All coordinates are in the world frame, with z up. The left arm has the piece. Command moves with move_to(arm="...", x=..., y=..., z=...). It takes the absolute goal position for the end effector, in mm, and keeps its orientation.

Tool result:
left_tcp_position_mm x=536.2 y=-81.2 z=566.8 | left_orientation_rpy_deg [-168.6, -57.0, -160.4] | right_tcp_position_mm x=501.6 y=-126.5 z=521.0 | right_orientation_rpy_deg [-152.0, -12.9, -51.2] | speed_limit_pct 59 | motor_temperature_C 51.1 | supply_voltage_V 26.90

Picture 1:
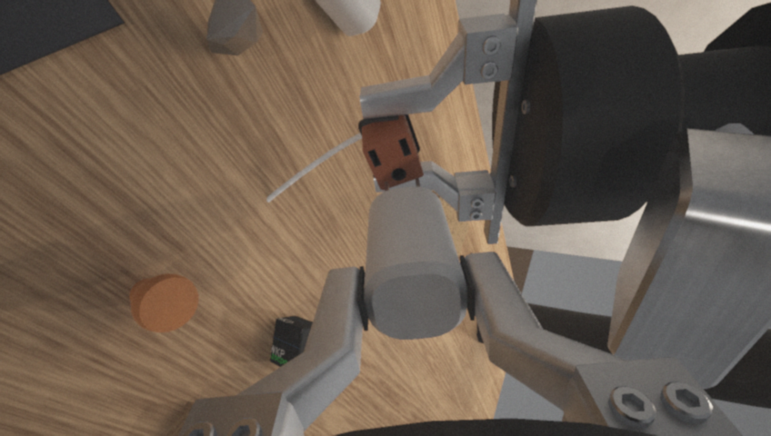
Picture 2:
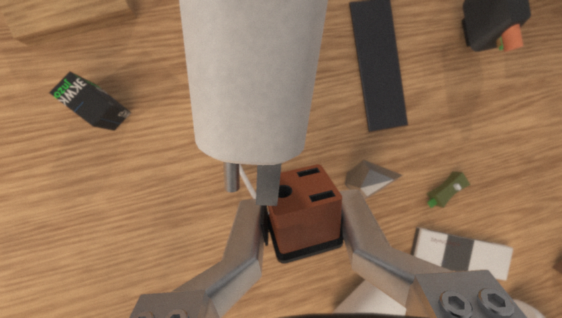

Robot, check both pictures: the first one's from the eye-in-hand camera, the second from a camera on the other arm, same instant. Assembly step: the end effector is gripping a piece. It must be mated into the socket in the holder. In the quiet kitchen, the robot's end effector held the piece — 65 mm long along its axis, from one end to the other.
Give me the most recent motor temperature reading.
51.1 C

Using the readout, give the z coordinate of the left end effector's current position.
566.8
